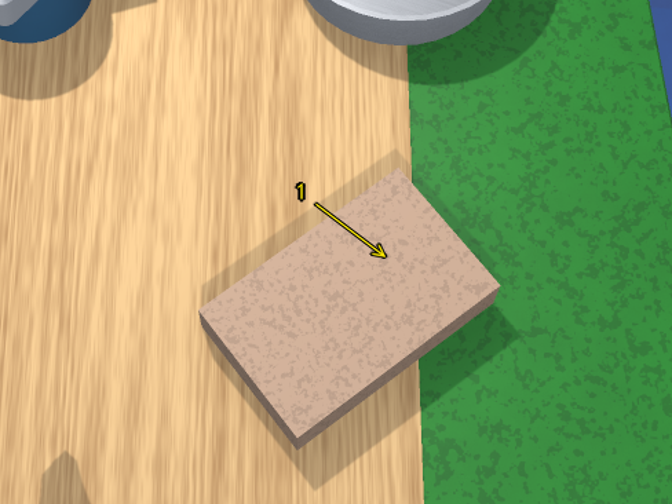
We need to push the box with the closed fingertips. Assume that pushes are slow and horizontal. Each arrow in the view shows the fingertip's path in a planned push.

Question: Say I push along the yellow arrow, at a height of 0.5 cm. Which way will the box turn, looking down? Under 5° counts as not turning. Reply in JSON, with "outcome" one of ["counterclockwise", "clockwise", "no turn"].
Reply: {"outcome": "clockwise"}
